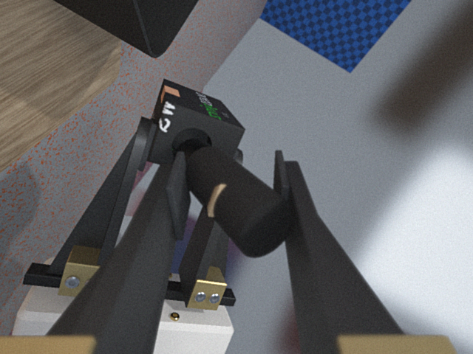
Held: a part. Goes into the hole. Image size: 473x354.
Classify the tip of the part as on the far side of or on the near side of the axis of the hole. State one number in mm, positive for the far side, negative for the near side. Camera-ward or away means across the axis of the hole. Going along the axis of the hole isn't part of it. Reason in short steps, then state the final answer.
Tip at (191, 156), hole at (192, 147)
Gap along the axis ≈ 5.9 mm
Pushed straight in, it lands at (190, 151)
Its miss has a component of 3.4 px to the far side
Scale that way ≈ 2.06 px/mm
Offset = 3.4 / 2.06 = 1.7 mm
So: +1.7
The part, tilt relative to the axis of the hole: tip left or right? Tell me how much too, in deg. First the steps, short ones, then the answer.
Tip at (191, 156)
50 mm back along its center line: (256, 218)
If it were straight, that would be at (209, 222)
The difference has a component of 47.9 px right
At about 3.32 px/mm, that's 47.9 / 3.32 = 14.4 mm
Its tail end leans asin(14.4 / 50) = 17° that way, so its tip points left
So: 17° left
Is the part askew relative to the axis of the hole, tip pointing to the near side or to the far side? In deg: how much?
6° to the near side
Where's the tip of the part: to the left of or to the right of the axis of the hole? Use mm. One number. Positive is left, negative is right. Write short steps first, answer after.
Tip at (191, 156), hole at (192, 147)
Gap along the axis ≈ 5.9 mm
Pushed straight in, it lands at (190, 151)
Its miss has a component of 2.8 px left
Scale that way ≈ 2.22 px/mm
Offset = 2.8 / 2.22 = 1.3 mm
So: +1.3
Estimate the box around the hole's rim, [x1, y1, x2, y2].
[171, 127, 212, 165]
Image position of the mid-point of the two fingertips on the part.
(230, 176)
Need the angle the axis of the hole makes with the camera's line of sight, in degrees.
21
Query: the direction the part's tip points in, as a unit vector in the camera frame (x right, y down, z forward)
[-0.51, -0.44, 0.74]
